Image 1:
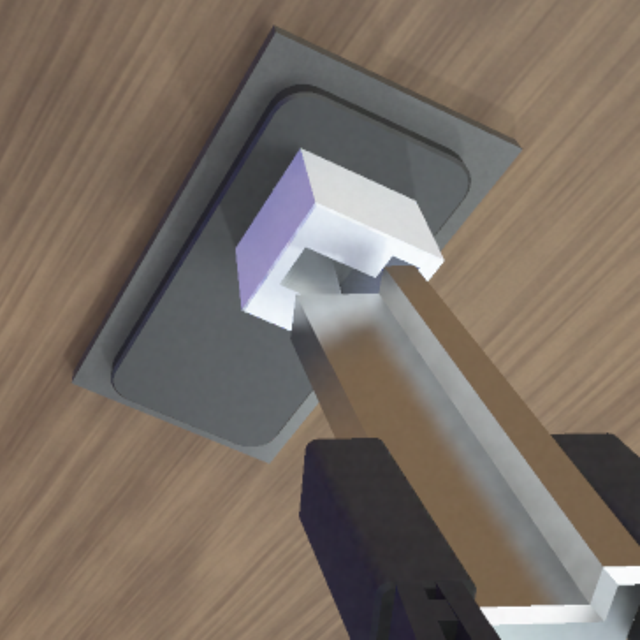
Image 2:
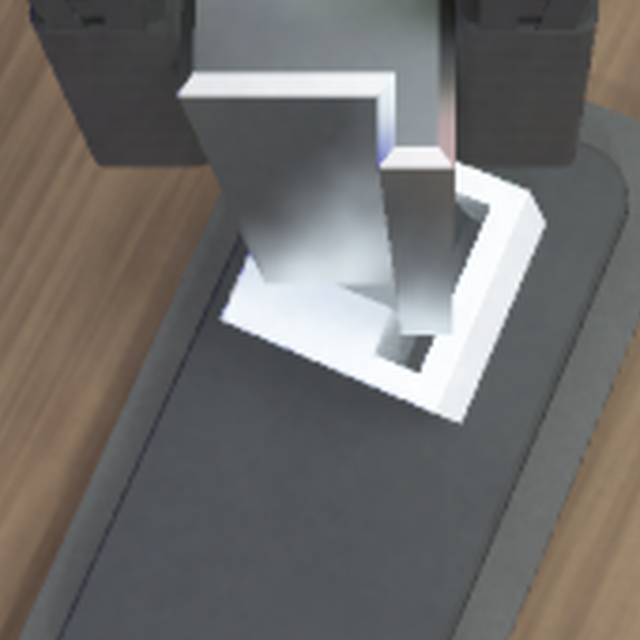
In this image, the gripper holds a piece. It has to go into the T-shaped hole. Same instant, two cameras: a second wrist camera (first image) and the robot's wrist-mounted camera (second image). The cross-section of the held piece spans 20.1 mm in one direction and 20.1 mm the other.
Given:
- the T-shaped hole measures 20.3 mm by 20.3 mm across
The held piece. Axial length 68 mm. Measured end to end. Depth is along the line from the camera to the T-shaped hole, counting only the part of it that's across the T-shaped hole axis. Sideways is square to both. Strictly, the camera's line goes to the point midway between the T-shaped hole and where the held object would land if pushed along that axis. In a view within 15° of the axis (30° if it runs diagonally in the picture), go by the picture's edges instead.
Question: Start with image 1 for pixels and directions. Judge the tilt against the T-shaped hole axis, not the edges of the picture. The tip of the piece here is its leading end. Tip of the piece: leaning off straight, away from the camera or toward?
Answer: Away
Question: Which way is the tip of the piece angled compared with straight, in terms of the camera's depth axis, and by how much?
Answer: Away from the camera, 2°
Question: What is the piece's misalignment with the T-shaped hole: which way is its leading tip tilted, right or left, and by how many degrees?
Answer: Left, 9 degrees
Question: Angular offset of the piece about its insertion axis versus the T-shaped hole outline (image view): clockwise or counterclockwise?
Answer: counterclockwise
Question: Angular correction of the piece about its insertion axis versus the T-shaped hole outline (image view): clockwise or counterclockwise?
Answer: clockwise
